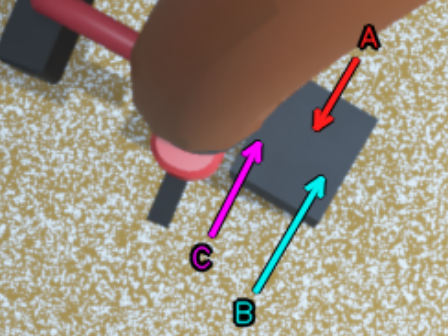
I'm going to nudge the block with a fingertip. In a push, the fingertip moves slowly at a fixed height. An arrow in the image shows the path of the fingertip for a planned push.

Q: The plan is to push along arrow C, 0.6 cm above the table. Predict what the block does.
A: It slides, and turns clockwise by about 30° (seen from above).
